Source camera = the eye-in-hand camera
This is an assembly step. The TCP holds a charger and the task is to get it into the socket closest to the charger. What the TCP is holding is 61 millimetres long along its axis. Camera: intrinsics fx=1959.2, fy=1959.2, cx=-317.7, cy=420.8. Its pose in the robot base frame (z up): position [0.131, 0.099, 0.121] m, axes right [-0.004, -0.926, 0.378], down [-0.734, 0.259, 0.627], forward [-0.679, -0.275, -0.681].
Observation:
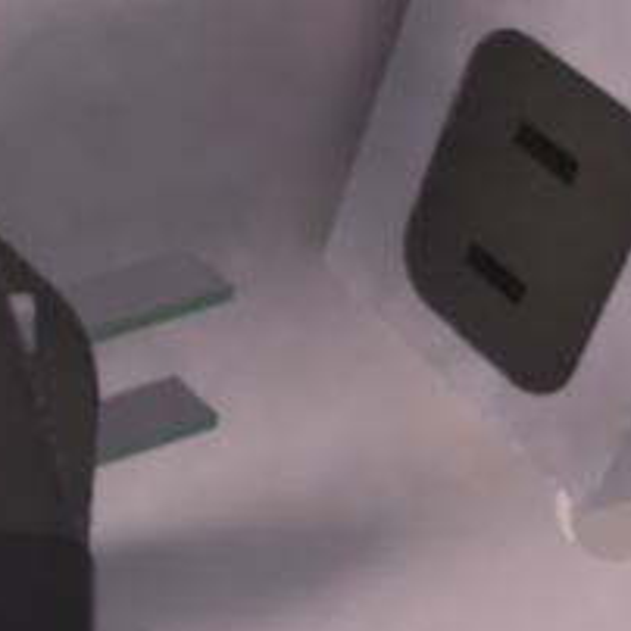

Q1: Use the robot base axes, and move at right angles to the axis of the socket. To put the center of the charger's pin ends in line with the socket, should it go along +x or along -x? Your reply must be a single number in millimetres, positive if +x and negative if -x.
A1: +5.1
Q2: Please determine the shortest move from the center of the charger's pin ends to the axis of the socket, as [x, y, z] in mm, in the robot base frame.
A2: [5.1, -0.4, -0.9]
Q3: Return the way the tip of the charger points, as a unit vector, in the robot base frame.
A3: [0.03, -1.00, -0.01]
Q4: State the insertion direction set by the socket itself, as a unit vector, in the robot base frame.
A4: [-0.07, -1.00, 0.00]
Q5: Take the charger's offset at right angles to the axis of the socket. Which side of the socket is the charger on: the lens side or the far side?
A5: the far side
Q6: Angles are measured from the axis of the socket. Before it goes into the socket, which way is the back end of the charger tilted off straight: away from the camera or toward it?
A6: The back end is tilted 3° away from the camera.
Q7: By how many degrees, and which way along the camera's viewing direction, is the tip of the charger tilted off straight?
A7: 3° toward the camera
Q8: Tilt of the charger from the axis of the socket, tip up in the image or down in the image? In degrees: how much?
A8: up, 4 degrees
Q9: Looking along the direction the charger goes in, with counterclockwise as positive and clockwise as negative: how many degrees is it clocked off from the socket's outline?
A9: 7°
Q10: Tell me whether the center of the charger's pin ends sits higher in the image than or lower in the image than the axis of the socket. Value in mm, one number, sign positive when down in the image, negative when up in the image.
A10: +4.3
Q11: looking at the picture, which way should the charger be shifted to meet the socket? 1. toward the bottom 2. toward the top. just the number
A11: 2
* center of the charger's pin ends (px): (206, 337)
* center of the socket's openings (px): (519, 214)
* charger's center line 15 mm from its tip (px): (46, 388)
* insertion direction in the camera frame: [0.92, -0.21, 0.32]
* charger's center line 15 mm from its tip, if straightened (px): (48, 374)
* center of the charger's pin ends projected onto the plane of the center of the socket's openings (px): (507, 268)
